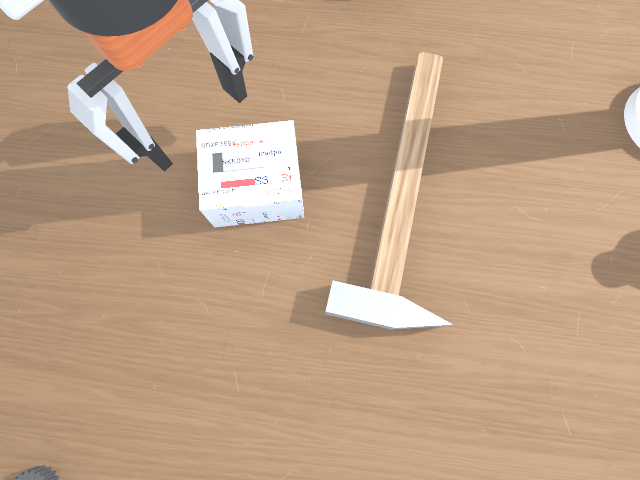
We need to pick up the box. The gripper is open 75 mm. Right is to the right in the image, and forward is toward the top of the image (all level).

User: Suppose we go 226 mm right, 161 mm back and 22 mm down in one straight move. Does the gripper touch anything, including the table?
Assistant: No
